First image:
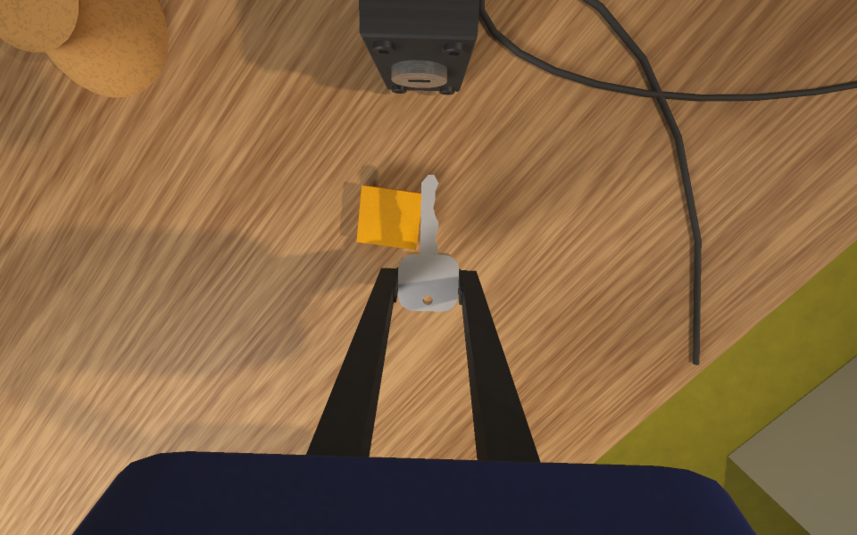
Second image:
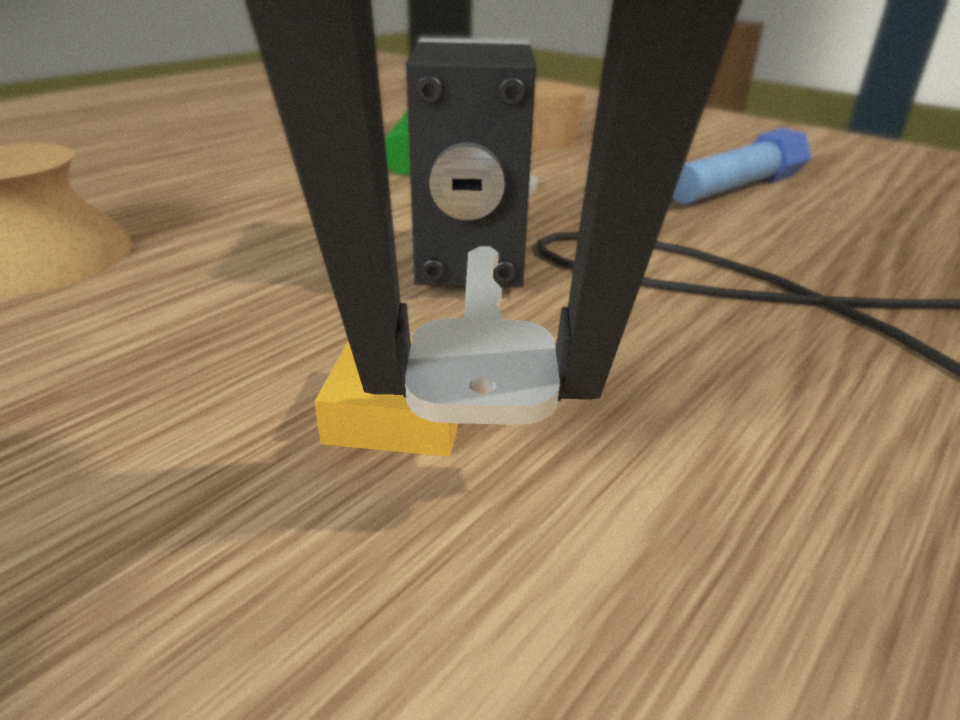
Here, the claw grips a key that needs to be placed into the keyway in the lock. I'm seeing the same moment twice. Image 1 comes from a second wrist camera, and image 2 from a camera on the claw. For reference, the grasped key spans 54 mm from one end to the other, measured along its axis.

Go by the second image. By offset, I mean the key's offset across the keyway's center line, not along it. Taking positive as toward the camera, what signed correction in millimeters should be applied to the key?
+4.2 mm
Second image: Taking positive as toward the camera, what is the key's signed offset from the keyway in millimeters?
-4.2 mm
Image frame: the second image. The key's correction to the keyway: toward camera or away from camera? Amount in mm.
Toward camera, 4.2 mm.
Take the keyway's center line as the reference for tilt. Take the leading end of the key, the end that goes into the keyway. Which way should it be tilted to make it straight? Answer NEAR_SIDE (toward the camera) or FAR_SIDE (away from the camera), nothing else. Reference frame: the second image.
FAR_SIDE
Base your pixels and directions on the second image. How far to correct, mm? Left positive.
5.1 mm
